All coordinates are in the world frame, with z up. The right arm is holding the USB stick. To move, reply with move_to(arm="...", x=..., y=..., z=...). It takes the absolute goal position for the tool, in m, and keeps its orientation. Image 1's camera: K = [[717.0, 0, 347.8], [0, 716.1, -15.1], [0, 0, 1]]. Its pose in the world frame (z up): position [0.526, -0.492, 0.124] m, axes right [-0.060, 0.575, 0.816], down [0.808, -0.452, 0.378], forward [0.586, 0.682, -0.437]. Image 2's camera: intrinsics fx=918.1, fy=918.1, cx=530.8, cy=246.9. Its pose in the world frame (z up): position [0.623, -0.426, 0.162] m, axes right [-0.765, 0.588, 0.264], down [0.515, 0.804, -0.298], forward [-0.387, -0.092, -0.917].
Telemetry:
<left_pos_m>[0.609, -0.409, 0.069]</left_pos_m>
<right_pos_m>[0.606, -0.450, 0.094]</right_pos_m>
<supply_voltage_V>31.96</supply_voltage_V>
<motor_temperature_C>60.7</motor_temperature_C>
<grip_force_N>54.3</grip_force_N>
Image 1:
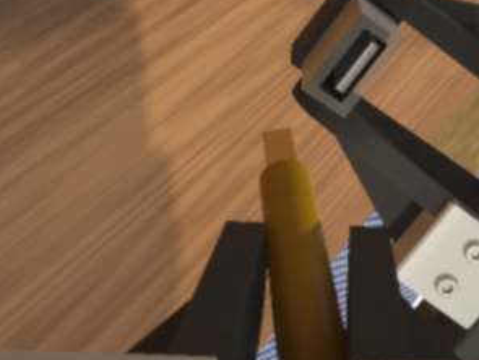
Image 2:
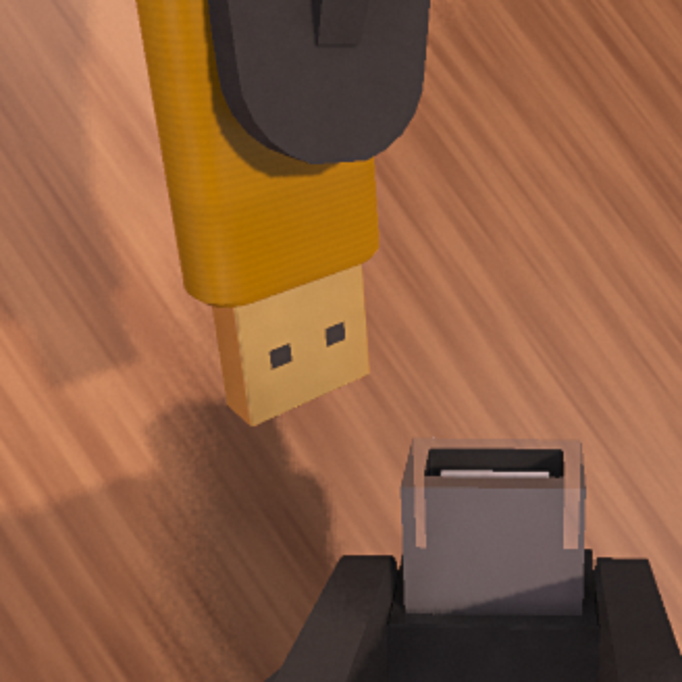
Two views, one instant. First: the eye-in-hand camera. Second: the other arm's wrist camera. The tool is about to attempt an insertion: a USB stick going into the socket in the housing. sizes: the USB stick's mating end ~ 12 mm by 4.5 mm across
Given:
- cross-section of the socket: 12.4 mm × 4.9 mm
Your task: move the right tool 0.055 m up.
move_to(arm="right", x=0.606, y=-0.450, z=0.149)
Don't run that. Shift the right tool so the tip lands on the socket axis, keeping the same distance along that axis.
move_to(arm="right", x=0.593, y=-0.439, z=0.099)
